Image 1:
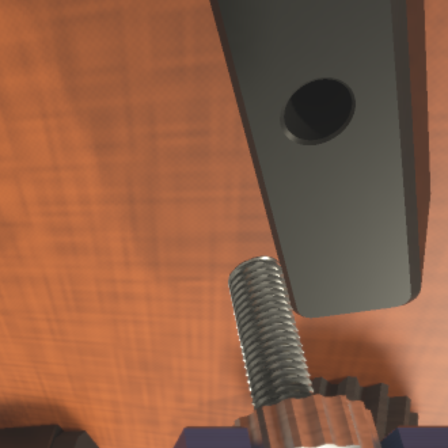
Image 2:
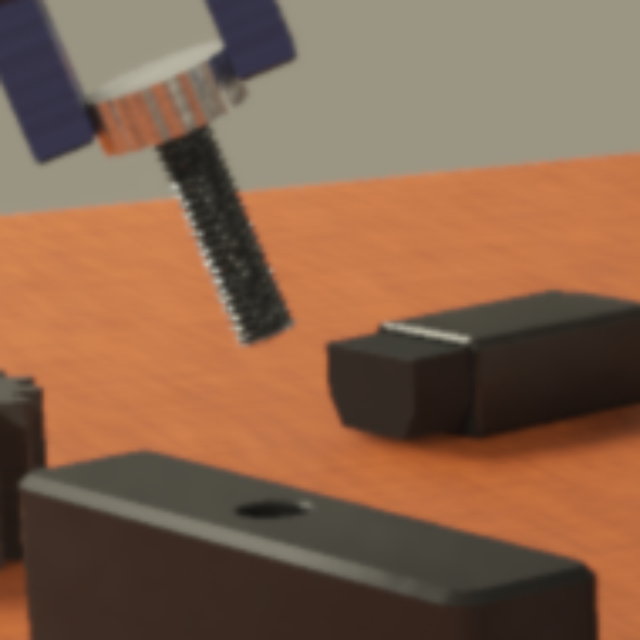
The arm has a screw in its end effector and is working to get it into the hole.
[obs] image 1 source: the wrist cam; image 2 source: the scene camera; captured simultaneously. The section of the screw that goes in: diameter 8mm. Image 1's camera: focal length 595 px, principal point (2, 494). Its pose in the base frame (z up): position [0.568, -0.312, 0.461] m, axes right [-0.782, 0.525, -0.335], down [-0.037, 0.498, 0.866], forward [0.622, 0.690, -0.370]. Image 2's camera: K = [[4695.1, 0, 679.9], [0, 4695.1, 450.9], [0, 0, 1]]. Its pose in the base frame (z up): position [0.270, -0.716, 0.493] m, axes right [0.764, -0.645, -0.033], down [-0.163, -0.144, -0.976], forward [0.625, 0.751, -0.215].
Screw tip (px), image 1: (253, 274)
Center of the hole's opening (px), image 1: (316, 113)
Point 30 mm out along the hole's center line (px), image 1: (283, 260)
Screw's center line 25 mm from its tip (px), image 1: (285, 410)
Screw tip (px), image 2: (267, 335)
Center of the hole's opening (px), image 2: (273, 509)
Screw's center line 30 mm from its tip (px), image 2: (172, 114)
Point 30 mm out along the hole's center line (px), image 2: (260, 267)
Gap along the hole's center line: 19.0 mm
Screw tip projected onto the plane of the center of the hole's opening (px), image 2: (275, 484)
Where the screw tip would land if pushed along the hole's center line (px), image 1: (273, 191)
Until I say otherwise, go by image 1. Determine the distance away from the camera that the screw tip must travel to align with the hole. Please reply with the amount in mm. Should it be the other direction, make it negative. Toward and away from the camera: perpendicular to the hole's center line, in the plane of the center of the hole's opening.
-13.1
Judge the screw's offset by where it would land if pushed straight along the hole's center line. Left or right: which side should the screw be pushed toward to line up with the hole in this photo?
right
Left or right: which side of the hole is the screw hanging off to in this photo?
left
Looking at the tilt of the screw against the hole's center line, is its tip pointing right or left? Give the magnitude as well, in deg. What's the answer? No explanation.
Left, 20 deg
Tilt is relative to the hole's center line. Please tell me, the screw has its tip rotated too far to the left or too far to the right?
Too far to the left.
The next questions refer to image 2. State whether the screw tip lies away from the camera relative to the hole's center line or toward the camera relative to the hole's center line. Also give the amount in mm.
Away, 13.6 mm
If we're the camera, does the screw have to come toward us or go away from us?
toward us
